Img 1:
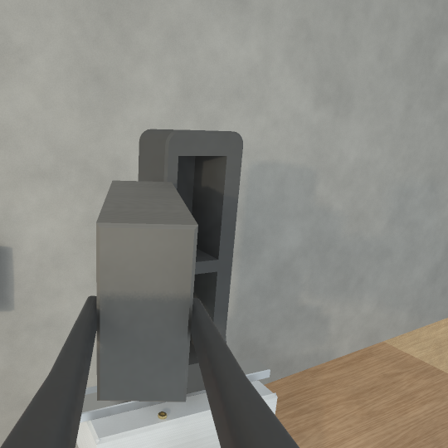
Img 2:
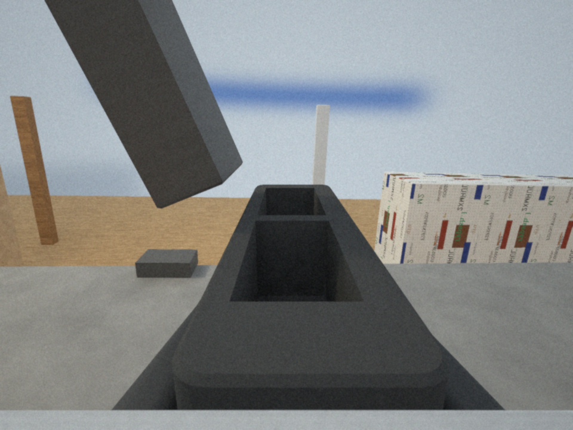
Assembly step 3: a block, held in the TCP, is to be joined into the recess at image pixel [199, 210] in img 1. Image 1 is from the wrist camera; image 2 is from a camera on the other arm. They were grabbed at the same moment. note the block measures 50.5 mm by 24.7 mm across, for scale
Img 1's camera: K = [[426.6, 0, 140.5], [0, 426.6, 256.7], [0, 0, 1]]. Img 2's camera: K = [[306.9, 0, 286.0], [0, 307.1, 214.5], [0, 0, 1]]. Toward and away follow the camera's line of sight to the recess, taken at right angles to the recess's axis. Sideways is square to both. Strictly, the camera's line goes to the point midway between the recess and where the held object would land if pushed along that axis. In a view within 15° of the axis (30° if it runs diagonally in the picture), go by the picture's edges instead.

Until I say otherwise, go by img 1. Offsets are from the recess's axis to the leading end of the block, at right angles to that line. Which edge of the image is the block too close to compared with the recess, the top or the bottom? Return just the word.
bottom

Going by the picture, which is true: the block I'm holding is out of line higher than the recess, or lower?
lower

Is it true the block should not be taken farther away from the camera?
No

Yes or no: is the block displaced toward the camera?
Yes

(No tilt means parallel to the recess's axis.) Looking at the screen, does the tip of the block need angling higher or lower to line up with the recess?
Lower

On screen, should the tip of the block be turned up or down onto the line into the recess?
down

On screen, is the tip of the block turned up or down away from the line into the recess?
up

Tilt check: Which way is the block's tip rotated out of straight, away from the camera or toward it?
The tip is rotated 20° away from the camera.

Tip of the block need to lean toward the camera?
Yes

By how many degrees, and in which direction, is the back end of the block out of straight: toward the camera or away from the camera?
20°, toward the camera
